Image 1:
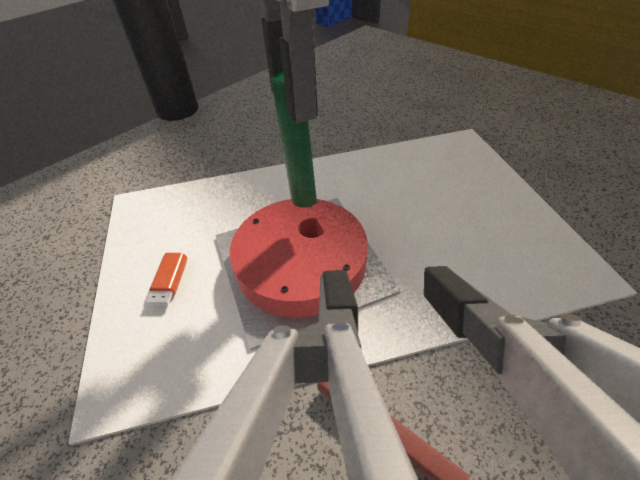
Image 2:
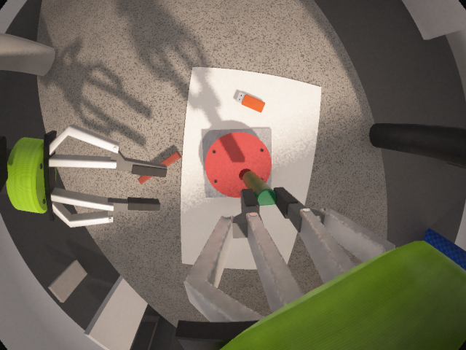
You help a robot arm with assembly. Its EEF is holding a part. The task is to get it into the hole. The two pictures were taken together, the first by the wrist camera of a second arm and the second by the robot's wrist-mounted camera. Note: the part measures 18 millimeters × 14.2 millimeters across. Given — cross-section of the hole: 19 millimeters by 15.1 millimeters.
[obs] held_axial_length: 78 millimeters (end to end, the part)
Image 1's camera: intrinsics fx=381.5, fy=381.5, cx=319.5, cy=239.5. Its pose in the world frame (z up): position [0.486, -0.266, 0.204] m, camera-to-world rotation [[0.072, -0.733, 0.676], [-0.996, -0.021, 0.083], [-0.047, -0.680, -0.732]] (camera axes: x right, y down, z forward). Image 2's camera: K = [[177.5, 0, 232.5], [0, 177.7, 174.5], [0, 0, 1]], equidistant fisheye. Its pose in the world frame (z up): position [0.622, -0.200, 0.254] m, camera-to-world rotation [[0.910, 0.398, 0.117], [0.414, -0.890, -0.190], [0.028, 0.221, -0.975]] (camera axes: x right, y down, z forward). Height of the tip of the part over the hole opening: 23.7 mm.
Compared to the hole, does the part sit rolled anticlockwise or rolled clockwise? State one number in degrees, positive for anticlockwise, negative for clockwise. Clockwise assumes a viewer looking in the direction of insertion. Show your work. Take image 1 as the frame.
Across its tip, its midline runs from (296, 202) to (314, 197)
Matched to the hole, that would run from (296, 202) to (314, 197)
So it's rolled about 0°
=> 0
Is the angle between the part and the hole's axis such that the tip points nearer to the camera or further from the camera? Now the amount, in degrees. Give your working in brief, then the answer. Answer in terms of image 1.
Tip at (305, 199)
50 mm back along its center line: (295, 127)
If it were straight, that would be at (298, 129)
The difference has a component of 2.5 px further from the camera
At about 0.98 px/mm, that's 2.5 / 0.98 = 2.6 mm
Its rear end leans asin(2.6 / 50) = 3° that way, so its tip points nearer to the camera
=> Nearer, 3 degrees
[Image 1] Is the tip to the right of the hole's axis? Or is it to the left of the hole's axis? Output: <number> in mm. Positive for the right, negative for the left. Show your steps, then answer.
Tip at (305, 199), hole at (312, 227)
Gap along the axis ≈ 23.7 mm
Pushed straight in, it lands at (308, 226)
Its miss has a component of 3.9 px to the left
Scale that way ≈ 1.47 px/mm
Offset = 3.9 / 1.47 = 2.7 mm
=> -2.7
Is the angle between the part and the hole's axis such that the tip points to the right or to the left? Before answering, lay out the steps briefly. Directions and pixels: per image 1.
Tip at (305, 199)
50 mm back along its center line: (295, 127)
If it were straight, that would be at (298, 129)
The difference has a component of 2.7 px to the left
At about 1.85 px/mm, that's 2.7 / 1.85 = 1.5 mm
Its rear end leans asin(1.5 / 50) = 2° that way, so its tip points to the right
=> Right
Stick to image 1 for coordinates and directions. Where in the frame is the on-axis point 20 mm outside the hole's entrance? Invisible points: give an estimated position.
(310, 205)
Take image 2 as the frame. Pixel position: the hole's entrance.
(246, 175)
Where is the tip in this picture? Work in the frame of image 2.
(249, 178)
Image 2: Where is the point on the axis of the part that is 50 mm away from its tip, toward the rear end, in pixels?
(259, 189)
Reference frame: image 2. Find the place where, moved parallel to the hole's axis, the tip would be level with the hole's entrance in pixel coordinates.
(247, 173)
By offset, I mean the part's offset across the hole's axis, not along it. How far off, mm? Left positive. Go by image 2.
-2.2 mm
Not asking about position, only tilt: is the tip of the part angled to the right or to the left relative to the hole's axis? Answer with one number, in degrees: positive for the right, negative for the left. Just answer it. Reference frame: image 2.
-3
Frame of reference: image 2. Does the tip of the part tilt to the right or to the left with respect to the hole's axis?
Left
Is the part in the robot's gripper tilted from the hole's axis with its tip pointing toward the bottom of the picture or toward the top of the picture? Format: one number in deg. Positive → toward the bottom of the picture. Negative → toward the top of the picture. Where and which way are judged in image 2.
1
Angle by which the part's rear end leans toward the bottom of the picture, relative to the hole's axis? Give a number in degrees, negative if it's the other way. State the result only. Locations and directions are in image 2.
-1
